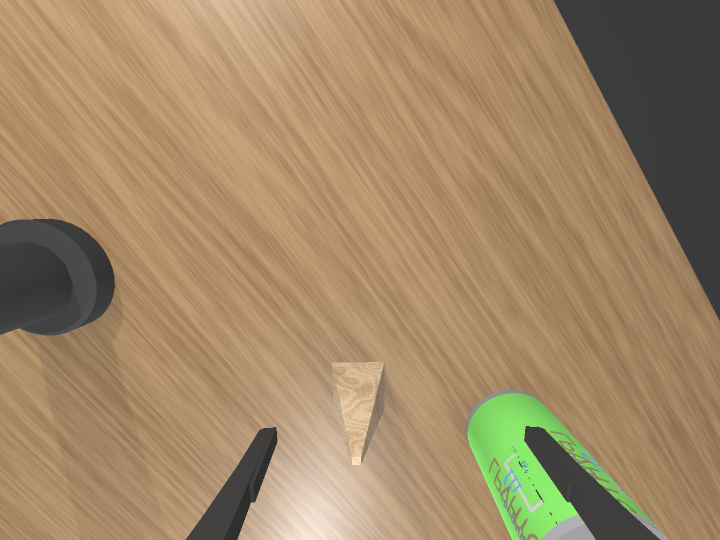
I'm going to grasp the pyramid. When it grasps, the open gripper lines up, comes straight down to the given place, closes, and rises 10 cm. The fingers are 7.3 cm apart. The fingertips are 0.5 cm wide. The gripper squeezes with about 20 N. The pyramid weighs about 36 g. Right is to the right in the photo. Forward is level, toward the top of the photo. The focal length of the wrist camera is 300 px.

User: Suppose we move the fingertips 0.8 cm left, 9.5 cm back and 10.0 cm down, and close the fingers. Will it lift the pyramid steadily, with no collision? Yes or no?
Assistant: No
